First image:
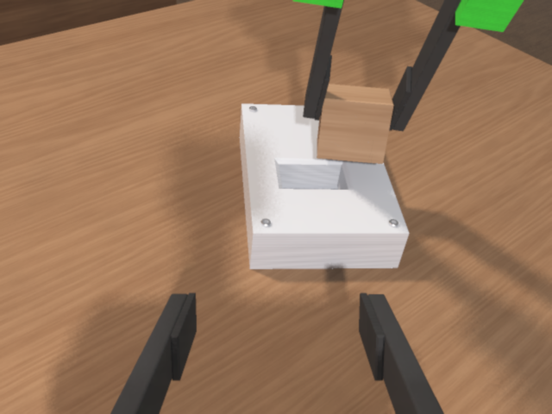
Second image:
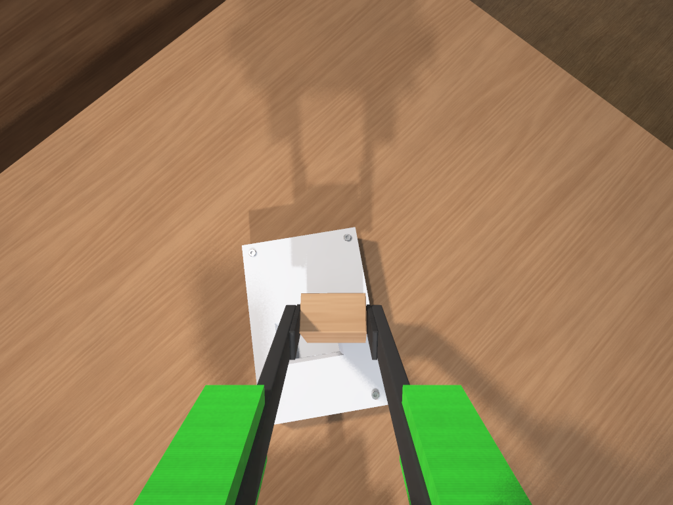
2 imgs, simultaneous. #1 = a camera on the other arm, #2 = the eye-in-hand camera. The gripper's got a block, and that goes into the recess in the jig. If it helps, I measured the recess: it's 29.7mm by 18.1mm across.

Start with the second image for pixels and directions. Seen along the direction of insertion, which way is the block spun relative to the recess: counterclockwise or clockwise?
It's spun clockwise.
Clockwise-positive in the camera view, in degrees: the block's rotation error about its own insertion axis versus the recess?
10°
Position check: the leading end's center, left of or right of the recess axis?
right
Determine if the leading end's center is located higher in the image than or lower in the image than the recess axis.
higher
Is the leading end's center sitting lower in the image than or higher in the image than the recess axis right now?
higher
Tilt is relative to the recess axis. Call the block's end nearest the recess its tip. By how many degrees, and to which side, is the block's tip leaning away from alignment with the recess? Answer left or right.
2 degrees, right
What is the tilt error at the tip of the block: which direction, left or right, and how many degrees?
Right, 2°
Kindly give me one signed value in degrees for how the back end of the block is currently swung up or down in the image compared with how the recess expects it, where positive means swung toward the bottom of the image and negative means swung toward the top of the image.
-9°
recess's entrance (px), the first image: (313, 173)
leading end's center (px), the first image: (348, 152)
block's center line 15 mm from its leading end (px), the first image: (353, 121)
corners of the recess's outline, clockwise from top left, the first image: (279, 160), (342, 161), (349, 186), (282, 186)
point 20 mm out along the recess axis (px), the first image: (319, 137)
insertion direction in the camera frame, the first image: [-0.10, 0.74, 0.67]
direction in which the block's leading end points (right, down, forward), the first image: [-0.07, 0.84, 0.54]
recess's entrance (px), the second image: (308, 338)
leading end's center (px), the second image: (336, 325)
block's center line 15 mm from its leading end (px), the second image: (334, 318)
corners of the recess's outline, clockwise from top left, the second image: (278, 326), (333, 316), (339, 351), (283, 361)
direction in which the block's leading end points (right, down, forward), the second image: [0.05, 0.39, 0.92]
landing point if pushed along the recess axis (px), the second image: (336, 326)
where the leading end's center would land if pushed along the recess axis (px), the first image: (345, 168)
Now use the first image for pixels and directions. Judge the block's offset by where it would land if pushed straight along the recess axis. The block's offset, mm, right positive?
13.9 mm
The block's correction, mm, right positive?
-13.9 mm
